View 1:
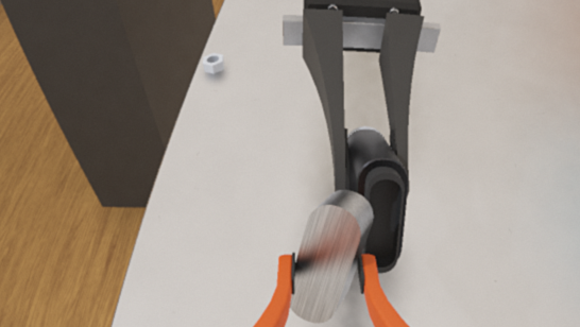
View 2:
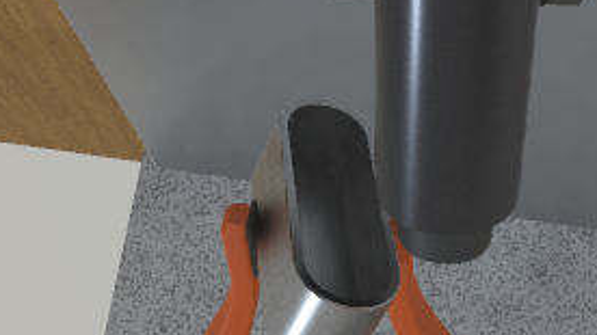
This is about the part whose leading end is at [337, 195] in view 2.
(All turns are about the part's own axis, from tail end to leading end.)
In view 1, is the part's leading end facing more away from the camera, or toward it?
Away

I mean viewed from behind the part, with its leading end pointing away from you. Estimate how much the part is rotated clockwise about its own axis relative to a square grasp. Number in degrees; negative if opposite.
15

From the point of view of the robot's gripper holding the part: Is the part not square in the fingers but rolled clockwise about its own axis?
Yes

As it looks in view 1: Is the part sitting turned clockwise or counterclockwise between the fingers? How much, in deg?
15° clockwise

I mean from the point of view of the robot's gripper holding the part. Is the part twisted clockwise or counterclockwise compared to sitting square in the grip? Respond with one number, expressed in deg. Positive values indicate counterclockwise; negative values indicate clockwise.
-15
